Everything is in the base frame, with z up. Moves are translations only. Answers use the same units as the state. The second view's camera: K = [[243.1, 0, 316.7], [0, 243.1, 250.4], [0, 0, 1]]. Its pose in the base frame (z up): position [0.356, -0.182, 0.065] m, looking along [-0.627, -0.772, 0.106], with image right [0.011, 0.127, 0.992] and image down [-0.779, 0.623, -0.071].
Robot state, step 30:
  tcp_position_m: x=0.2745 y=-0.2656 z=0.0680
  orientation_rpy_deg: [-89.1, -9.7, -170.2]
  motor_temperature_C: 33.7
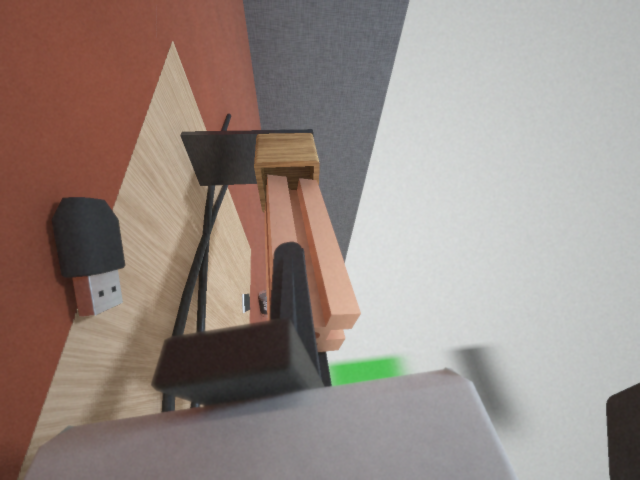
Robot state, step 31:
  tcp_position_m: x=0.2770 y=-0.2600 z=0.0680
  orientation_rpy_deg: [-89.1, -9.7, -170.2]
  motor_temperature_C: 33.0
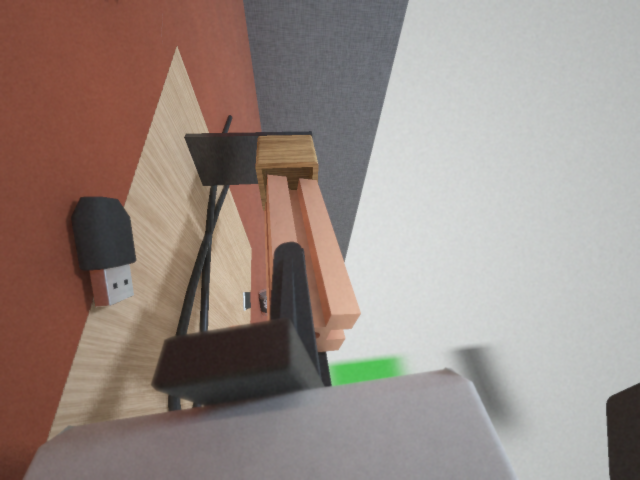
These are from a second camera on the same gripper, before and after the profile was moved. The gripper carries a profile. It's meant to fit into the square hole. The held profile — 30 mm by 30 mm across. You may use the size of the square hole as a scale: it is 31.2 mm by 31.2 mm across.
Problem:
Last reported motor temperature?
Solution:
33.0 C
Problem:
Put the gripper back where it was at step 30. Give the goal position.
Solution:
x=0.2745 y=-0.2656 z=0.0680
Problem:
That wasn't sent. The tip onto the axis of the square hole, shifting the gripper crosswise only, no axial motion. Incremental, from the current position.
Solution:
x=0.0020 y=0.0004 z=0.0001
